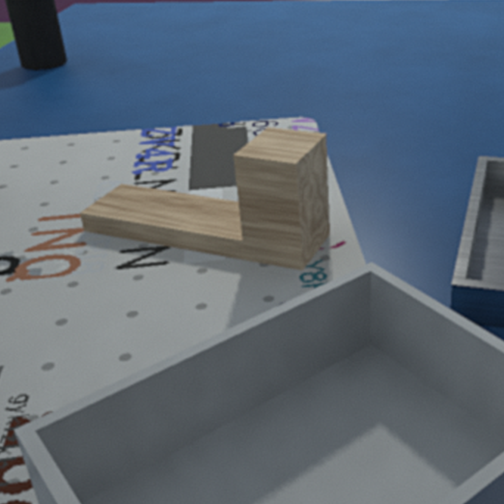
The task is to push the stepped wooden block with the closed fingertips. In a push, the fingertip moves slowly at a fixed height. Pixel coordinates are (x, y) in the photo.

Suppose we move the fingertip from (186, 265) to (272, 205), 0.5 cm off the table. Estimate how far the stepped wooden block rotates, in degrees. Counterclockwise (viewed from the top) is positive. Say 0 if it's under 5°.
-56
